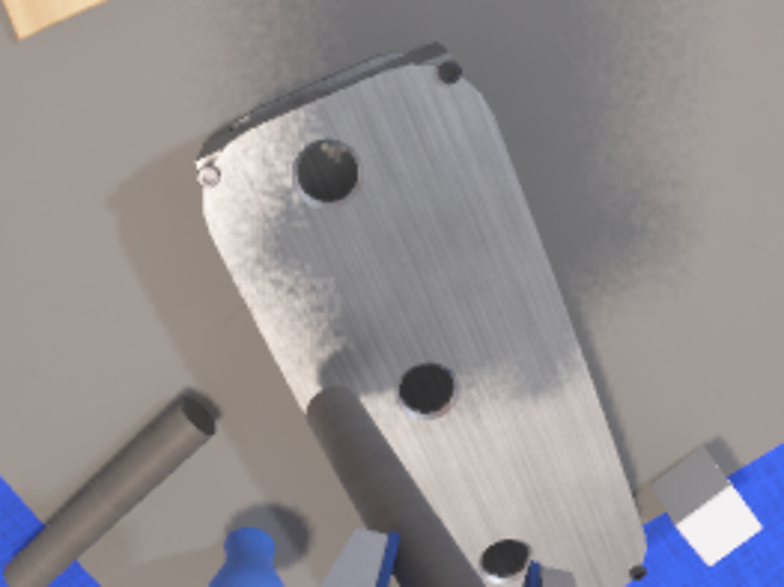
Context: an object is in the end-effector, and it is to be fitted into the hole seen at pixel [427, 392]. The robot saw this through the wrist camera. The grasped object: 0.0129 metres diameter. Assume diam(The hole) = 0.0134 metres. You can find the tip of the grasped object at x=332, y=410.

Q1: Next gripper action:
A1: Swing the object's rear end 15° left and 7° toward the camera, pivoting on its leading end. Move the object 22.3 mm right and 6.7 mm away from the camera. Then slide it straight in.
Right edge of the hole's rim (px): x=454, y=387
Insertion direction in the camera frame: [-0.12, -0.36, 0.92]
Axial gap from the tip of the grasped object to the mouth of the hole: 12.7 mm
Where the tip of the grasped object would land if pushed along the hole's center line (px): x=330, y=384
